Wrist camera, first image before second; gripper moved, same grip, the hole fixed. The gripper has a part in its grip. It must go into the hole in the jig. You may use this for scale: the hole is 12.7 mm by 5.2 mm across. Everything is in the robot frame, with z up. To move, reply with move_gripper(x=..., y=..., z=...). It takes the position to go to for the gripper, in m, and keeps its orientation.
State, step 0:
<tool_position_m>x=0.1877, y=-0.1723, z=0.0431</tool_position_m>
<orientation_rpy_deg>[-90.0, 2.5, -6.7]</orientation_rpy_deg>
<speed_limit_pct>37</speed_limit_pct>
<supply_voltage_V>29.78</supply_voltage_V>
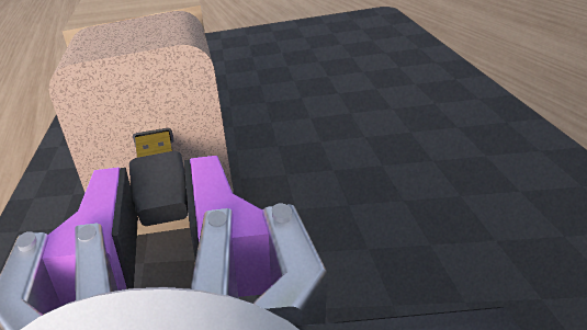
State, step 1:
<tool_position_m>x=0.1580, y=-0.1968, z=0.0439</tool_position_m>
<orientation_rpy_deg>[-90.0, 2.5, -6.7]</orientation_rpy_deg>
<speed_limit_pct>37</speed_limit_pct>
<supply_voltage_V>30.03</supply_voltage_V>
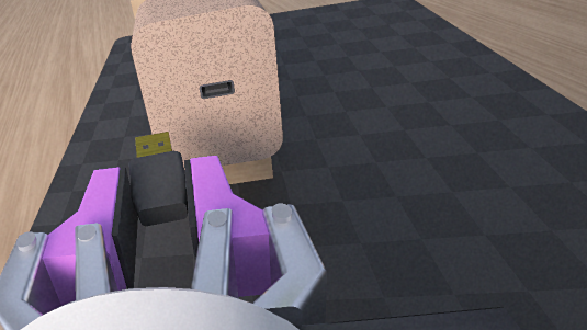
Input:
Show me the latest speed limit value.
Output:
37%
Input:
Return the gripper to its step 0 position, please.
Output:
move_gripper(x=0.1877, y=-0.1723, z=0.0431)
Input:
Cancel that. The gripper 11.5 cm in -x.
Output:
move_gripper(x=0.0430, y=-0.1968, z=0.0439)
